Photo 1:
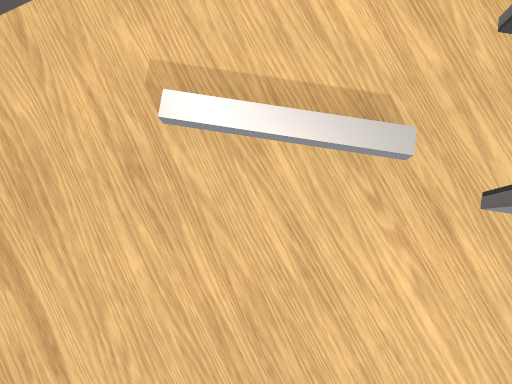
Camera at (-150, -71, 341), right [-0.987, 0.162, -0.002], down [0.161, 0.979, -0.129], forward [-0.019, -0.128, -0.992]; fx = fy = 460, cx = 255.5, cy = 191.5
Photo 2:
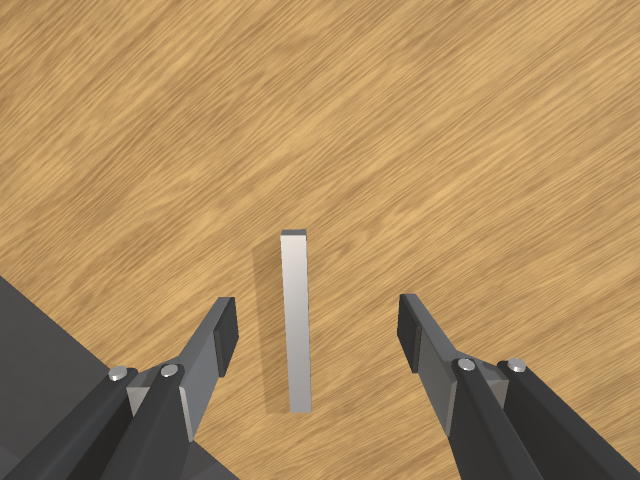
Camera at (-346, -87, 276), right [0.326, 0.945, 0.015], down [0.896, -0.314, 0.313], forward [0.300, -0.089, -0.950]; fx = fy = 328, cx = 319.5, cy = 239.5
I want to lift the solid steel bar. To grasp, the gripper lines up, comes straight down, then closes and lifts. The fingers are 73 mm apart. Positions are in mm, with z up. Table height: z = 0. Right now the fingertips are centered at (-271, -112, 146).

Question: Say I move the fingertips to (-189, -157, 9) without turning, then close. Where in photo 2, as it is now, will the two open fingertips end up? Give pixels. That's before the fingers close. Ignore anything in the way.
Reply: (260, 325) and (338, 324)

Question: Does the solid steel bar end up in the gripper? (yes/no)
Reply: yes

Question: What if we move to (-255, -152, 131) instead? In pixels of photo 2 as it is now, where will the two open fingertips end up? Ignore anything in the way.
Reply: (185, 350) and (325, 347)

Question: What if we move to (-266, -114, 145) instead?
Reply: (237, 326) and (395, 323)

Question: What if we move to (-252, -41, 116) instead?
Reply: (385, 277) and (520, 275)

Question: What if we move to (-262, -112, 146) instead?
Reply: (245, 334) and (403, 331)
